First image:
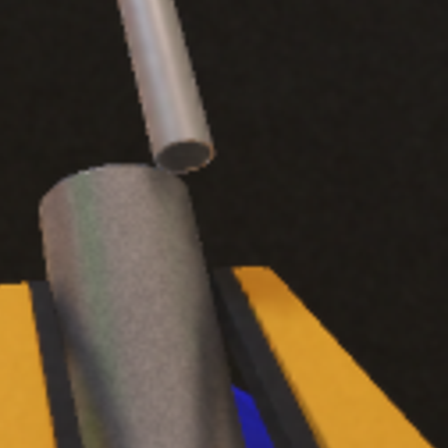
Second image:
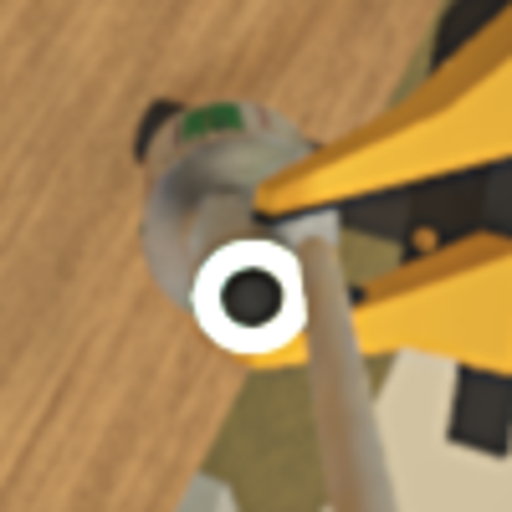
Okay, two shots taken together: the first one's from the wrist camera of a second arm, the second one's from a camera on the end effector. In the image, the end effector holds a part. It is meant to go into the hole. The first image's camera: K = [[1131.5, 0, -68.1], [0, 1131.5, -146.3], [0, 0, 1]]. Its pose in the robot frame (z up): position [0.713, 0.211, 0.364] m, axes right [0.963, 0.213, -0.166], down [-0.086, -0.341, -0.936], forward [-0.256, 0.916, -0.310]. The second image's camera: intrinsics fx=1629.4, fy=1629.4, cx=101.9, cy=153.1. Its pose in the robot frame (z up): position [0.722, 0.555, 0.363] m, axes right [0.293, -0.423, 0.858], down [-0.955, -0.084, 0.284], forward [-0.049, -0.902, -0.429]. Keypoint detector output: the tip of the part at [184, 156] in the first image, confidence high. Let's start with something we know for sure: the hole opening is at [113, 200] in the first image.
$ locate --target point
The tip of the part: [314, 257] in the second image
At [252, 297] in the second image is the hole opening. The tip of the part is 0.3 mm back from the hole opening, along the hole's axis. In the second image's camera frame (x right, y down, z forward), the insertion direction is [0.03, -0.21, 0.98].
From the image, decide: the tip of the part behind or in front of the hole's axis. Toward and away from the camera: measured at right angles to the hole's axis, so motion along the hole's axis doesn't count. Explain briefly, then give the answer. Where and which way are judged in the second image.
The second image: tip at [314, 257], hole at [252, 297]
The first image: tip at [184, 156], hole at [113, 200]
Let g be the gap along the axis, d the offset away from the second image's camera, and s the offset to the right in the second image
s ≈ 10.6 mm
In the second image it looks -4.1 mm out along the axis: 0.31 g + 0.95 d - 0.07 s = -4.1
In the first image it looks 3.6 mm out along the axis: 0.89 g + 0.23 d + 0.39 s = 3.6
Solving: g = 0.3 mm, d = -3.6 mm
Answer: in front

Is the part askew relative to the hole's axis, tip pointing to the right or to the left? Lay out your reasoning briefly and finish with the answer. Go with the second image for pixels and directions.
Tip at [314, 257]
50 mm back along its center line: [337, 372]
If it were straight, that would be at [356, 372]
The difference has a component of 18.3 px to the left
At about 8.38 px/mm, that's 18.3 / 8.38 = 2.2 mm
Its tail end leans asin(2.2 / 50) = 3° that way, so its tip points to the right
Answer: right

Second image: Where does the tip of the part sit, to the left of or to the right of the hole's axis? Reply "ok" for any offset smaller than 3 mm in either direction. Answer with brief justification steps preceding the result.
Tip at [314, 257], hole at [252, 297]
Gap along the axis ≈ 0.3 mm
Pushed straight in, it lands at [314, 256]
Its miss has a component of 70.8 px to the right
Scale that way ≈ 6.66 px/mm
Offset = 70.8 / 6.66 = 10.6 mm
Answer: right
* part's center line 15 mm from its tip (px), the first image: [157, 46]
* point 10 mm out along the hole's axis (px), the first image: [100, 124]
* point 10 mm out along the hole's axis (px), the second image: [256, 317]
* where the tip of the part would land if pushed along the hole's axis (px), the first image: [184, 158]
